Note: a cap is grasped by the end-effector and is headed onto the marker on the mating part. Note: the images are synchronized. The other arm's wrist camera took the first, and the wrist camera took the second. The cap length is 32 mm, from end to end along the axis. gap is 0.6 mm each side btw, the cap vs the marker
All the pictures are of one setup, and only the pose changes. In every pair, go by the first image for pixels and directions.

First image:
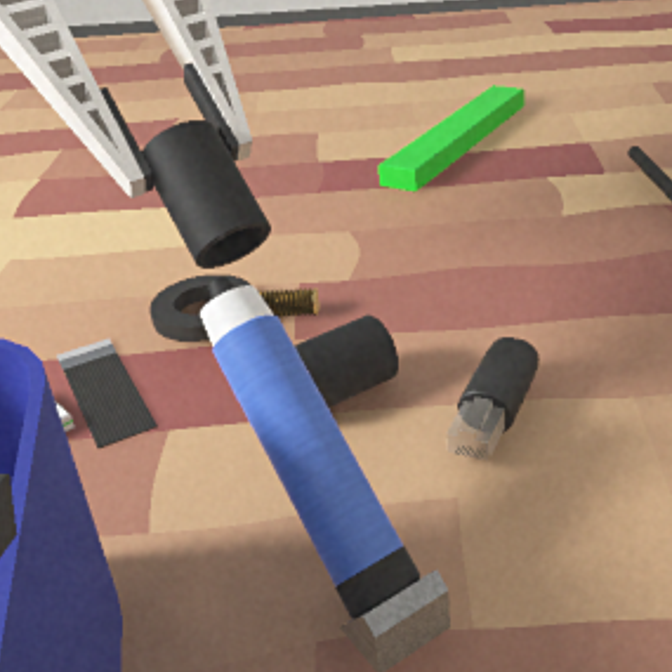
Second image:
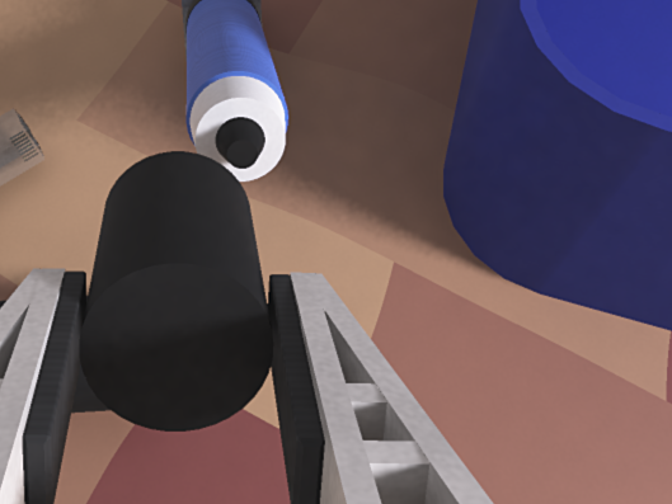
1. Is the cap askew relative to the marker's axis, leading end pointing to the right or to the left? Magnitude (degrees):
0 deg
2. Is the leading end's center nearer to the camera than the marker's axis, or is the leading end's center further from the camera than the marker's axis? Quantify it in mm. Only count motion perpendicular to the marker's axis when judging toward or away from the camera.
Further, 8.3 mm
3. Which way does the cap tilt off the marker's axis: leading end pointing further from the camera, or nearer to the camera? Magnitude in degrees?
Further, 1 deg
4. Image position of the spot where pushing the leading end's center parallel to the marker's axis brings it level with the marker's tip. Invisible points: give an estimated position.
[251, 277]

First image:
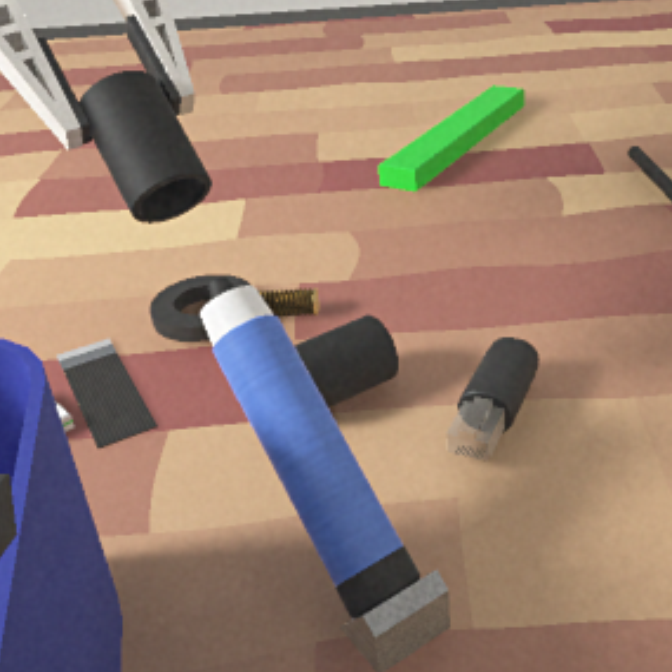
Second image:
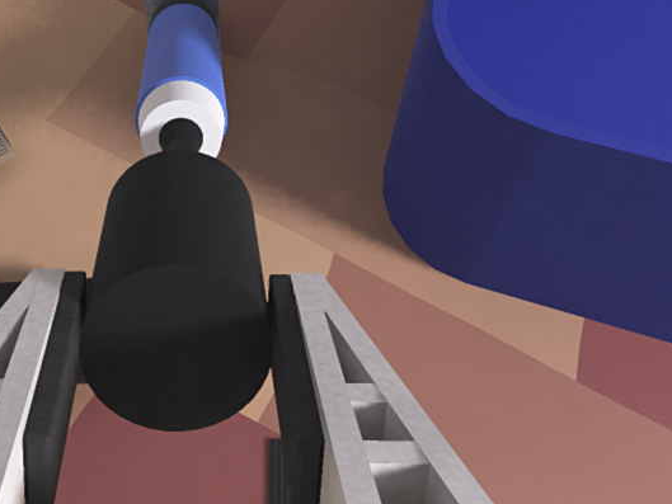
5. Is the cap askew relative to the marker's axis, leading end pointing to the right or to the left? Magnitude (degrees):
0 deg
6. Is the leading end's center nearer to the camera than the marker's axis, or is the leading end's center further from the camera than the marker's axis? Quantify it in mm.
0.0 mm
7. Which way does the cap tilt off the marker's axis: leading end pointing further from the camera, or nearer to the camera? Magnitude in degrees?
0 deg
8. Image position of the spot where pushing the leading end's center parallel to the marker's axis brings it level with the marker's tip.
[217, 282]

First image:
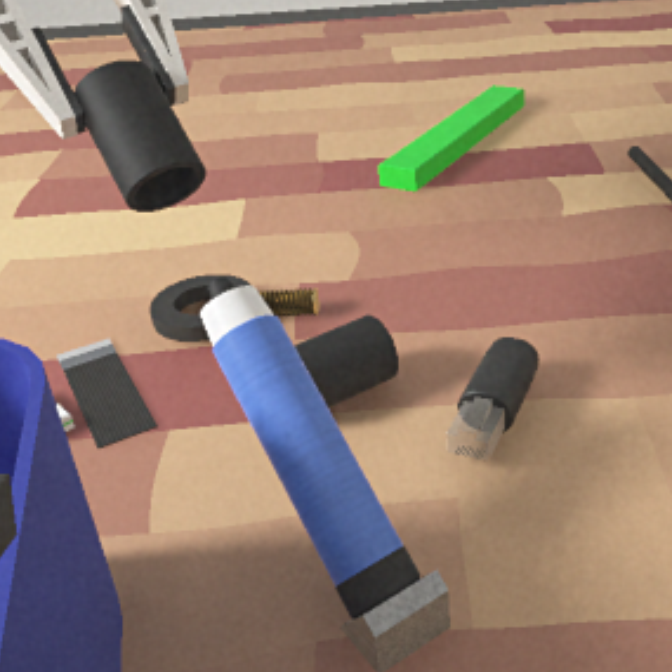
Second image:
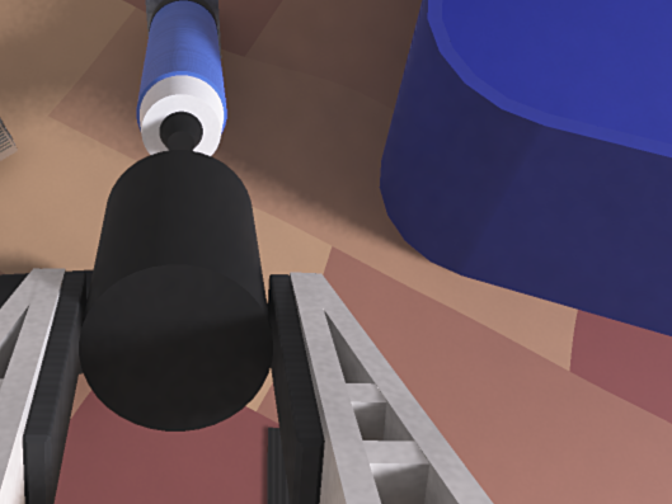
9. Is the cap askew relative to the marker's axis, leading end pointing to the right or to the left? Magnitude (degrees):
0 deg
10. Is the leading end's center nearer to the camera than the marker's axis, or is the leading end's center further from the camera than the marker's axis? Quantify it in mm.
0.0 mm
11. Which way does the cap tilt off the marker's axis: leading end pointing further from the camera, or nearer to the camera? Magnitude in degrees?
0 deg
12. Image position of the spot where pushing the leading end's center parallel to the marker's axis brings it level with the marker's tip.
[217, 281]
